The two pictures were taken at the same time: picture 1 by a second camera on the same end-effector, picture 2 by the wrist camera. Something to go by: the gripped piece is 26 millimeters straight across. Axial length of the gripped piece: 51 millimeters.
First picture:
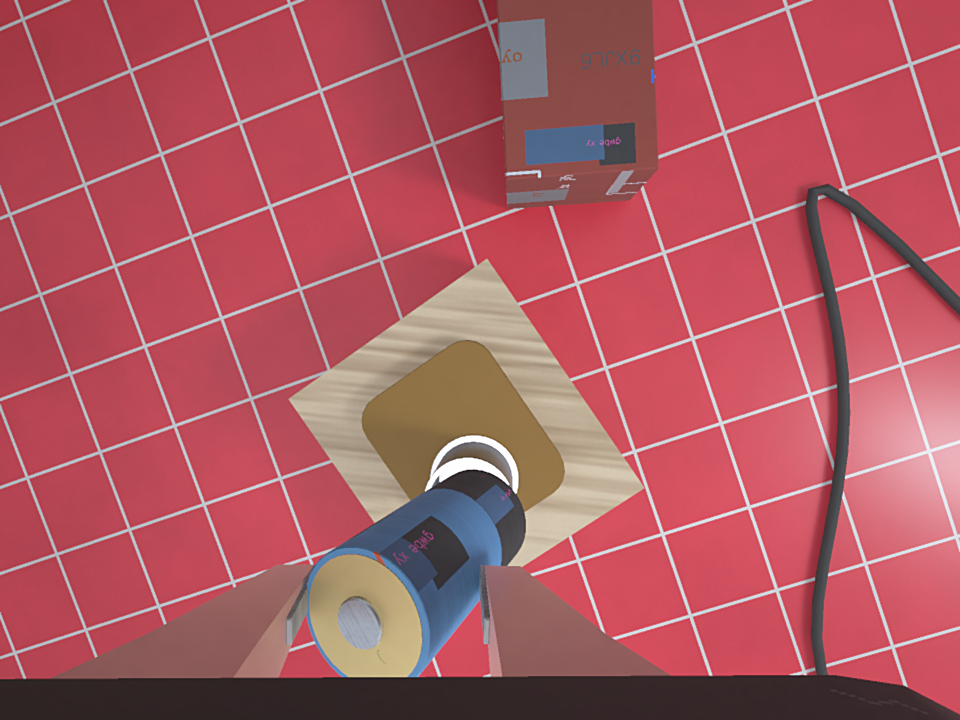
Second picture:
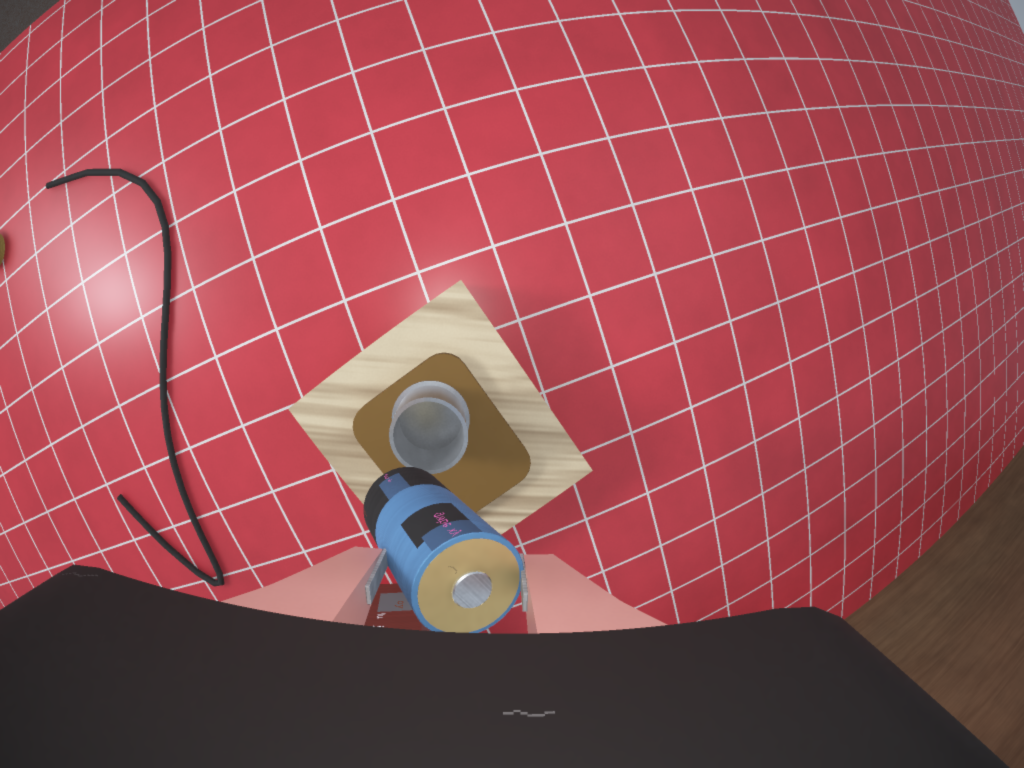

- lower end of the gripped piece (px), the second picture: x=405, y=507
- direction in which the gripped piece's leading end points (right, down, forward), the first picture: [0.40, -0.08, 0.91]
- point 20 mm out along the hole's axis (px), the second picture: x=426, y=452
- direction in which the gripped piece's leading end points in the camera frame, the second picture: [-0.48, -0.11, 0.87]
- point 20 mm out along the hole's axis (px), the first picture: x=462, y=524
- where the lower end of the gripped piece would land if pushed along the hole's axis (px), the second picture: x=413, y=462
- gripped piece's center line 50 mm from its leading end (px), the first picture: x=362, y=620

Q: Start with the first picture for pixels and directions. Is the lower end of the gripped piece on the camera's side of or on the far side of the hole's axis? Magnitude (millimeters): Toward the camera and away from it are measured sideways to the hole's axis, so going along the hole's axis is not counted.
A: camera's side, 11.4 mm

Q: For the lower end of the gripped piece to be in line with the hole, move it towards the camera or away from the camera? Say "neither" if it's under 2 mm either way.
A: away

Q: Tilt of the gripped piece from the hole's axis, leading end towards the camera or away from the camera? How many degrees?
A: towards, 6°

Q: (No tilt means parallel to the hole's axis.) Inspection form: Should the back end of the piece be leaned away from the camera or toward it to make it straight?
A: The back end should be leaned 6° toward the camera.
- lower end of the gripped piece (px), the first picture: x=478, y=517
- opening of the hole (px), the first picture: x=468, y=502
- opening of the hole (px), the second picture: x=428, y=436
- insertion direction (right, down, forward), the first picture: [0.06, -0.06, 1.00]
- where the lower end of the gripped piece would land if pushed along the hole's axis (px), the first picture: x=486, y=473

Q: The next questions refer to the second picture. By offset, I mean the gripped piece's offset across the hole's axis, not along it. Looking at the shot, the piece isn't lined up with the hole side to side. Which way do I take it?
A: Right

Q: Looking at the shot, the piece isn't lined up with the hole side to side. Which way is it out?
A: Left
